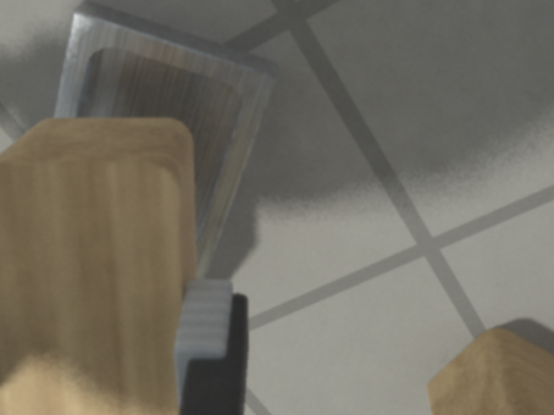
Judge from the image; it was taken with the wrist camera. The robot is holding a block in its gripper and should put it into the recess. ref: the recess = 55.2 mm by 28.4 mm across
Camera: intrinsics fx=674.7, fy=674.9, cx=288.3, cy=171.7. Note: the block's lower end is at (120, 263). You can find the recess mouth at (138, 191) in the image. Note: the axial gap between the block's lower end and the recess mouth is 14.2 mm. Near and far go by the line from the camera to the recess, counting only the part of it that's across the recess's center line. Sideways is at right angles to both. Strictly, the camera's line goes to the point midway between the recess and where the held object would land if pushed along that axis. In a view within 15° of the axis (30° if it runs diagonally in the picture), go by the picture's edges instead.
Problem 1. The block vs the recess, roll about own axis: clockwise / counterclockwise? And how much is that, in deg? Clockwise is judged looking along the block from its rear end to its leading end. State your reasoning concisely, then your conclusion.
Across its leading end, its midline runs from (42, 264) to (196, 262)
Matched to the recess, that would run from (44, 243) to (193, 283)
So it's rolled about 18° counterclockwise
So: counterclockwise, 18 deg
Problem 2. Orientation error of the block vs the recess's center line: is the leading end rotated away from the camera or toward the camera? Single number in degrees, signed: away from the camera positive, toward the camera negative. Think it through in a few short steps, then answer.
If it were straight, the block would be seen about 41° from end-on
It's seen about 27° from end-on
Its rear end leans 41 - 27 = 14° toward the camera, so its leading end points away from the camera
So: 14
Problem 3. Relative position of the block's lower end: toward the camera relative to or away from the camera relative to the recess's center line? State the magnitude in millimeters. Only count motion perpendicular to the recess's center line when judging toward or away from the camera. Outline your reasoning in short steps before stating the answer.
Leading end at (120, 263), recess at (138, 191)
Gap along the axis ≈ 14.2 mm
Pushed straight in, it lands at (136, 219)
Its miss has a component of 27.0 px away from the camera
Scale that way ≈ 4.15 px/mm
Offset = 27.0 / 4.15 = 6.5 mm
So: away, 6.5 mm
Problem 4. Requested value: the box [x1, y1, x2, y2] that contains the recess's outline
[43, 39, 249, 311]
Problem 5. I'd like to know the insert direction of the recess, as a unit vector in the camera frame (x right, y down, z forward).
[0.01, -0.51, 0.86]
